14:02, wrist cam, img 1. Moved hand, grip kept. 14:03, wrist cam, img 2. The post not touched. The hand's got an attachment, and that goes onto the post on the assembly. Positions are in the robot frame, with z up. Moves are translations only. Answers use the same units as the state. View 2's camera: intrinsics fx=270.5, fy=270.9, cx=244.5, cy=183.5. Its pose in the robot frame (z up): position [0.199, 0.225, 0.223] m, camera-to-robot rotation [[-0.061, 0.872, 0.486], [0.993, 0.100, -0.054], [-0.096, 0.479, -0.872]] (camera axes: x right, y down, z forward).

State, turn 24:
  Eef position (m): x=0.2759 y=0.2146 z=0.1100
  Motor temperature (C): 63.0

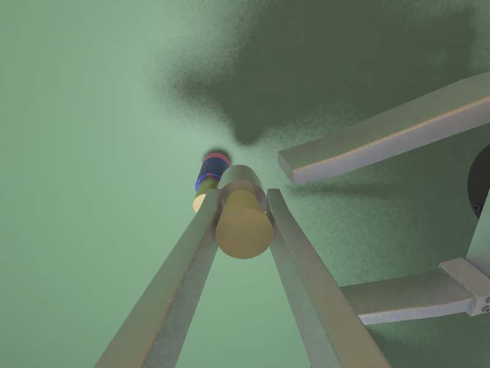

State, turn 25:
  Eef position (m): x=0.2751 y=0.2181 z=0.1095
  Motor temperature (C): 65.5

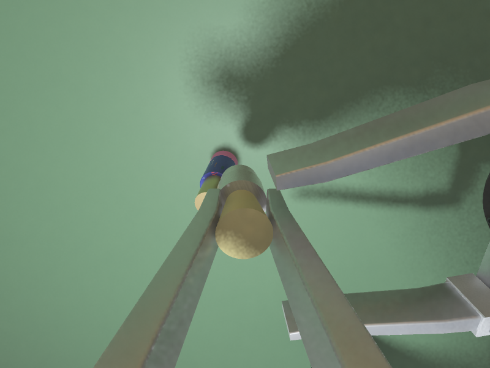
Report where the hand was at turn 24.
x=0.2759 y=0.2146 z=0.1100
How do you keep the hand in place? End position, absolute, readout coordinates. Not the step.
x=0.2751 y=0.2181 z=0.1095
